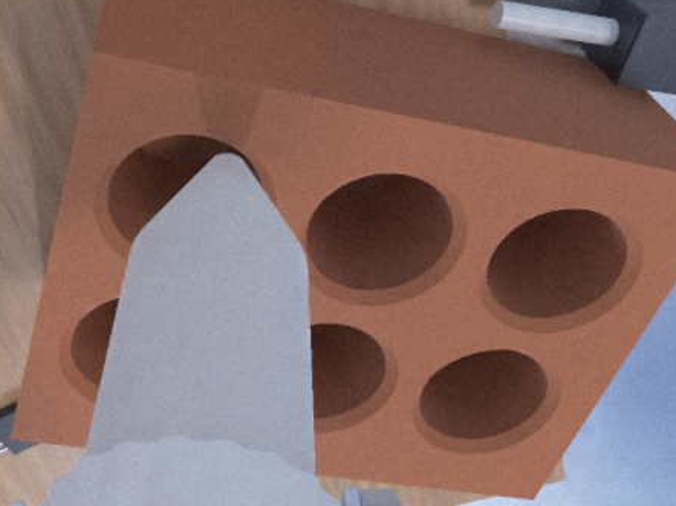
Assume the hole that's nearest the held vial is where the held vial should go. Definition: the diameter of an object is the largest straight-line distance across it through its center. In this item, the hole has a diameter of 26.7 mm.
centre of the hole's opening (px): (185, 207)
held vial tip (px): (227, 168)
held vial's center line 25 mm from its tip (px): (216, 284)
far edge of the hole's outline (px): (188, 267)
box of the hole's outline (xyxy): [106, 141, 263, 267]
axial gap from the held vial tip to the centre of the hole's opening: 2.3 mm
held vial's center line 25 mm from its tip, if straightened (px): (235, 277)
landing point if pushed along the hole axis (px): (226, 160)

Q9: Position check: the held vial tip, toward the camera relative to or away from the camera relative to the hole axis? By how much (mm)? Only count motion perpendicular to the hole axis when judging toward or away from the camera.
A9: 9.2 mm toward

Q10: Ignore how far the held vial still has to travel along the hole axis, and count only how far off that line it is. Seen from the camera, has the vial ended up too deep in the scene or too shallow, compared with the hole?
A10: Too shallow

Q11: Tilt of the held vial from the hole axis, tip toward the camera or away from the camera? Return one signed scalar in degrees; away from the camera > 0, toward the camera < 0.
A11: -2.9

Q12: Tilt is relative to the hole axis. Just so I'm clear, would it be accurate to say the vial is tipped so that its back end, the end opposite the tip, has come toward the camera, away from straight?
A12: No

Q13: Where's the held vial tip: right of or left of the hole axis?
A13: right
